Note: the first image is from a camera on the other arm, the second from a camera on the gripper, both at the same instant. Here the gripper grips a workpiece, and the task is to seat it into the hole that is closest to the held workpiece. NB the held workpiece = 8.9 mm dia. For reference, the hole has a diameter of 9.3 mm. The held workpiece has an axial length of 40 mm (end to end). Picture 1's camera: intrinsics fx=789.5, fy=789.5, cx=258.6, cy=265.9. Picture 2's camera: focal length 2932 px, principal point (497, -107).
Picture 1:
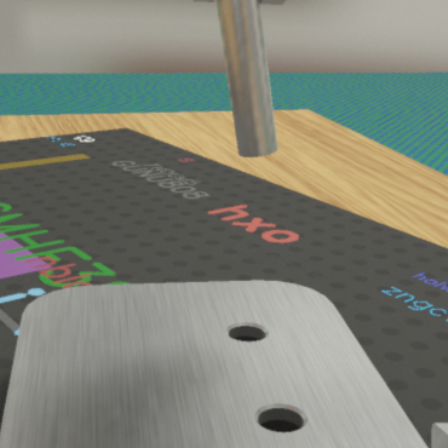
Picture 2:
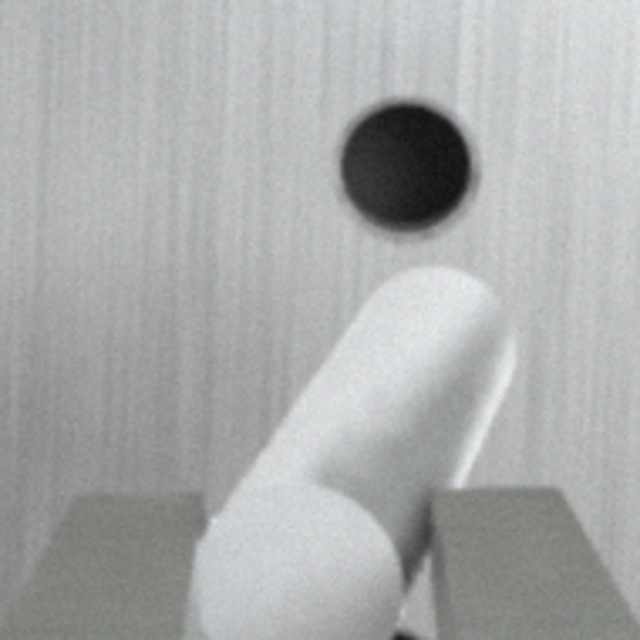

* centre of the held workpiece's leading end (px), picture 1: (258, 151)
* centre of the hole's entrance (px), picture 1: (247, 331)
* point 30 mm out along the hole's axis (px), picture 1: (253, 215)
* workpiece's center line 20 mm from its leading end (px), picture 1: (245, 60)
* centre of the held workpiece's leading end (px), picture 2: (435, 346)
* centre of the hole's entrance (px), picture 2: (406, 170)
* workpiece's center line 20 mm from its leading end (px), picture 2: (375, 451)
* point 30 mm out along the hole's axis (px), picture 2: (421, 268)
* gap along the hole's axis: 45.2 mm
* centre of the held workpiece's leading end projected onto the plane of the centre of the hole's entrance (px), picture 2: (409, 181)
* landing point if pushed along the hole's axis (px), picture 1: (248, 333)
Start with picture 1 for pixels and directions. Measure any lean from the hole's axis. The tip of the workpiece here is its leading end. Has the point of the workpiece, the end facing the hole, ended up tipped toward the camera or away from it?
Away from it
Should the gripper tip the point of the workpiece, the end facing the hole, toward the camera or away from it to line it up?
Toward the camera
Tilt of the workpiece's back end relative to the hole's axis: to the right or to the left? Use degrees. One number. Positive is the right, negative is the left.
-10.3
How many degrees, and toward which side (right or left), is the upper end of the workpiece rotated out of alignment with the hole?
10.3° to the left
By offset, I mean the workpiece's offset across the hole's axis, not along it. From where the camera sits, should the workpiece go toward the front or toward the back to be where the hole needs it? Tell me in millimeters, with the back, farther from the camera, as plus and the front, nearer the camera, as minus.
+0.7 mm
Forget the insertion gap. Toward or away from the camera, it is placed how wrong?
Too much toward the camera
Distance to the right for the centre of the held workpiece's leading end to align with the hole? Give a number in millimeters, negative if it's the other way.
-0.4
